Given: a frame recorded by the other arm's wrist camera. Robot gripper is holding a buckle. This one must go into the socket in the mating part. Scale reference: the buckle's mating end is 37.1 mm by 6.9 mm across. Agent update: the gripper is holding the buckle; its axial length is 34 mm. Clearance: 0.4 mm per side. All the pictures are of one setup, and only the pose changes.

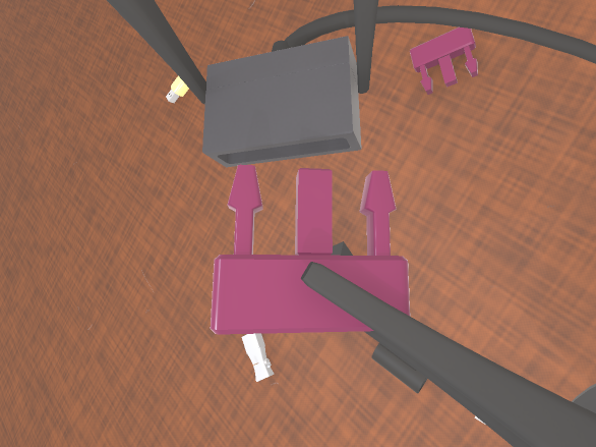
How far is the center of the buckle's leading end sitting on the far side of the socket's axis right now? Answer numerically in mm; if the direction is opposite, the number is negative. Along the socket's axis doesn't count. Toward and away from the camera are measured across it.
-18

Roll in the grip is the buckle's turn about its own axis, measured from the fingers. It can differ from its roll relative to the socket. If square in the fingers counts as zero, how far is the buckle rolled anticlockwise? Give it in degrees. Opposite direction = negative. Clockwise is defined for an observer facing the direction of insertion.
8

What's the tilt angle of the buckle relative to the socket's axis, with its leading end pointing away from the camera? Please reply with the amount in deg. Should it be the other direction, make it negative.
-4

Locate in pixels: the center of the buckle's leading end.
[313, 172]

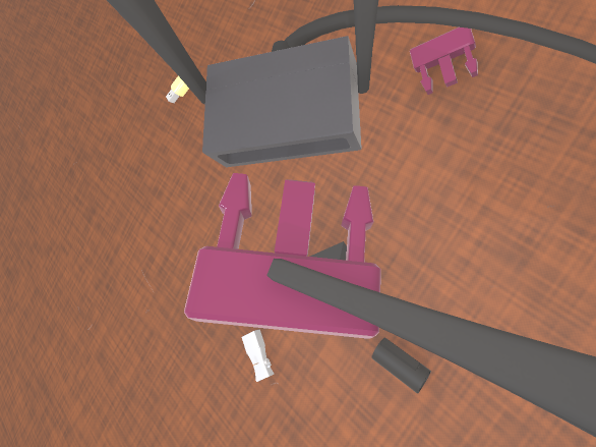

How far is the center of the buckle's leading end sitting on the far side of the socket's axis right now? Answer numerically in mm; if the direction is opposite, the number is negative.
-8

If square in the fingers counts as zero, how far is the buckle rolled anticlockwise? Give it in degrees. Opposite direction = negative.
1

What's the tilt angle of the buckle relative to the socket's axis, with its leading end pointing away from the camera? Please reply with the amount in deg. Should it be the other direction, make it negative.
9

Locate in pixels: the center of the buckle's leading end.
[300, 186]

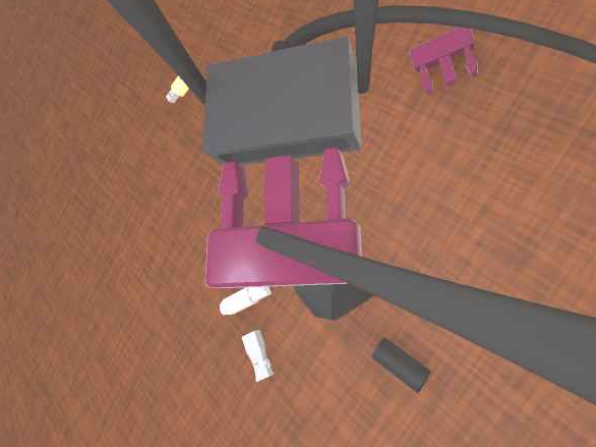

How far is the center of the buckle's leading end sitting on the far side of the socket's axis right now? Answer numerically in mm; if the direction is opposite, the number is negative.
0

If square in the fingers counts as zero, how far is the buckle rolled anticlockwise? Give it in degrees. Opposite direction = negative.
0

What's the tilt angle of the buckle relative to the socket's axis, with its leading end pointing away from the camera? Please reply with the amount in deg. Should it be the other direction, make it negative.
0

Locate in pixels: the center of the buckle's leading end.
[282, 160]

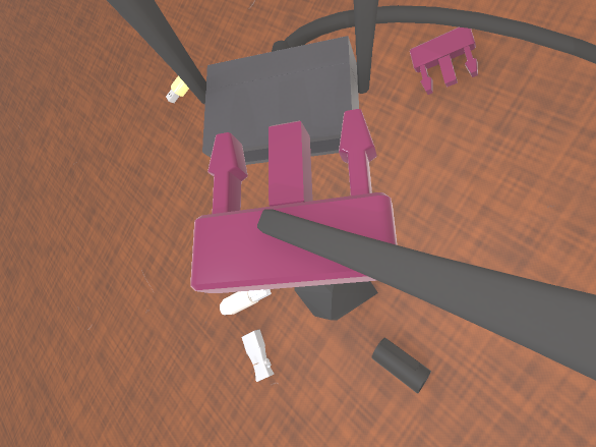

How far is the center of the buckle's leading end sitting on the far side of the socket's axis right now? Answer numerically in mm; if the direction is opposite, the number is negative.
-21

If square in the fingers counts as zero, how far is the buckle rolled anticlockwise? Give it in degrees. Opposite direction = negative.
-2

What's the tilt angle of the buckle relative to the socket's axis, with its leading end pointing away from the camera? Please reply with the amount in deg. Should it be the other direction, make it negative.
5

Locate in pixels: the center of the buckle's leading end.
[289, 129]

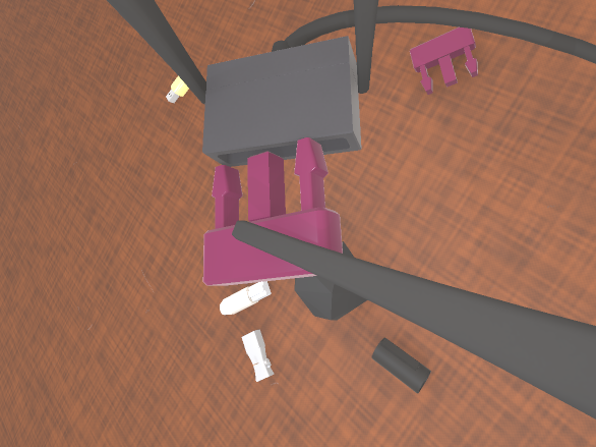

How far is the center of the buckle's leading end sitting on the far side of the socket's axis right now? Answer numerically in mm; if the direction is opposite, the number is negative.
2

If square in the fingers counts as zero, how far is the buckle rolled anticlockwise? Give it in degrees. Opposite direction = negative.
20

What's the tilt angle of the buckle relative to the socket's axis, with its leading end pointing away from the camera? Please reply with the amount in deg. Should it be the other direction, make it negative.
1

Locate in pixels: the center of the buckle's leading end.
[265, 156]

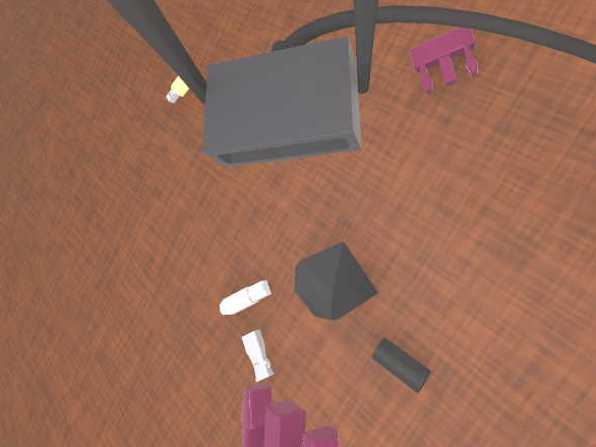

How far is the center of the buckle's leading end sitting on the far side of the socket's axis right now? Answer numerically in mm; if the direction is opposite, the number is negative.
2

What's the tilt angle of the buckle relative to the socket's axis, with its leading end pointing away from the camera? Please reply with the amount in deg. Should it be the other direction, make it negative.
-8

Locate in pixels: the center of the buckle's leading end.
[285, 406]

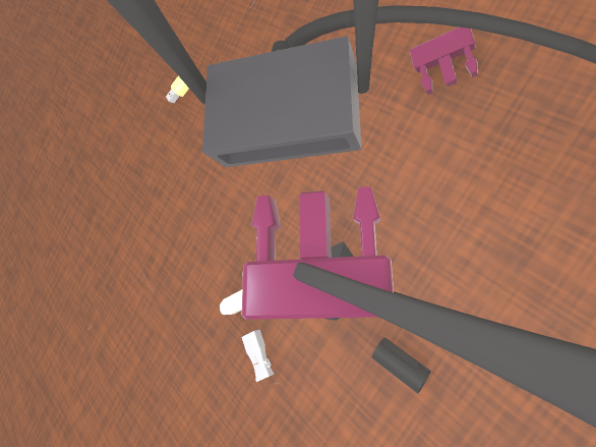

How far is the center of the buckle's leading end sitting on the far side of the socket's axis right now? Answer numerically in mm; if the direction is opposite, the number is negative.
6

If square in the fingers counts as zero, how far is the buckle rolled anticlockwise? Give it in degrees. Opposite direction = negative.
-4

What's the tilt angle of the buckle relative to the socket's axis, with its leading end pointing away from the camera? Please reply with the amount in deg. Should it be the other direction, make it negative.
0

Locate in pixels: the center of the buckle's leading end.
[314, 194]
